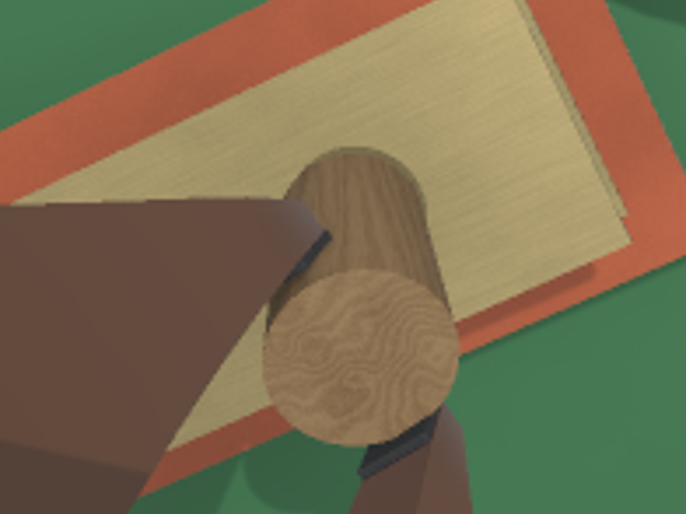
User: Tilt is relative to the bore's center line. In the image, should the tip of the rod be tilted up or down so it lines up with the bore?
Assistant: down
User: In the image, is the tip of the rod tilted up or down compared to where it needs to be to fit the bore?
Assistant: up
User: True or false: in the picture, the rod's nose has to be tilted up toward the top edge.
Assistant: False
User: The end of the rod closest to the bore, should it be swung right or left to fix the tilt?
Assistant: It should be swung right.
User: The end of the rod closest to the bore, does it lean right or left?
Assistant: It leans left.
